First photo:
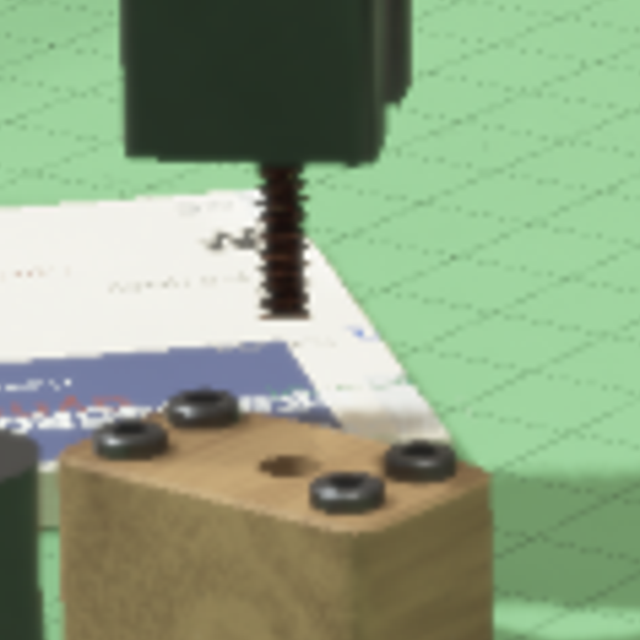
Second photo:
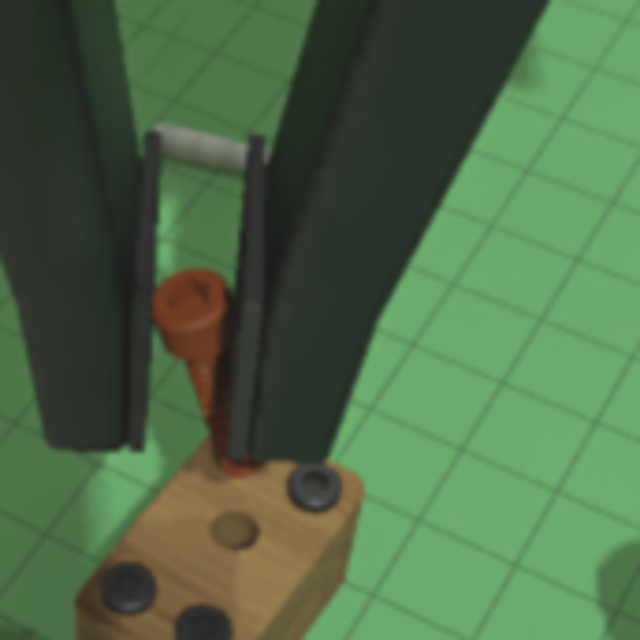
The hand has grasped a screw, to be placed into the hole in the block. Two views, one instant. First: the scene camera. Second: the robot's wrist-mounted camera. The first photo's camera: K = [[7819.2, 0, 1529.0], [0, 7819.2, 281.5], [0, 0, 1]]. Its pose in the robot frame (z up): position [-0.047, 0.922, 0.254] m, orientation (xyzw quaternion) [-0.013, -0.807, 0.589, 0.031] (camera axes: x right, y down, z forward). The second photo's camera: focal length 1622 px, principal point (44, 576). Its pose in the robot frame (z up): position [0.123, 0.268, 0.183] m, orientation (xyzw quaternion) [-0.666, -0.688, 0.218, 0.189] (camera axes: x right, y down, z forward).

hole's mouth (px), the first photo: (290, 466)
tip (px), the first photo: (284, 318)
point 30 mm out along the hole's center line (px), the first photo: (285, 133)
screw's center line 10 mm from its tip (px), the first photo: (282, 202)
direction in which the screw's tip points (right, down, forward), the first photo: [0.01, 1.00, 0.05]
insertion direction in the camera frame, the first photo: [-0.03, 0.95, 0.30]
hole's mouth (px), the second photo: (234, 530)
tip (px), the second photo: (242, 461)
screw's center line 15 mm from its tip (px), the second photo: (214, 374)
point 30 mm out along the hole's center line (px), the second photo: (255, 355)
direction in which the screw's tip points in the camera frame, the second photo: [0.29, 0.51, 0.81]
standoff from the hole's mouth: 13.4 mm
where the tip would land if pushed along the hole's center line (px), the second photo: (234, 532)
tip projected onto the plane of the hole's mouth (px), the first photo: (286, 466)

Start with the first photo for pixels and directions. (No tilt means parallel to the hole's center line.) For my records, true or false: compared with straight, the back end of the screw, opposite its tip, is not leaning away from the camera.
False

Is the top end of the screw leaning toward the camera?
No

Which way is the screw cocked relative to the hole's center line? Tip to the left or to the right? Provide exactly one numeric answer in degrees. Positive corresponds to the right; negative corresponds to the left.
0

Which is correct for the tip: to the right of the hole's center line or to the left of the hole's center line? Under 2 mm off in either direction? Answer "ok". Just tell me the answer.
ok

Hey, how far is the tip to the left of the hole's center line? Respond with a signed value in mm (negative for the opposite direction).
0.3
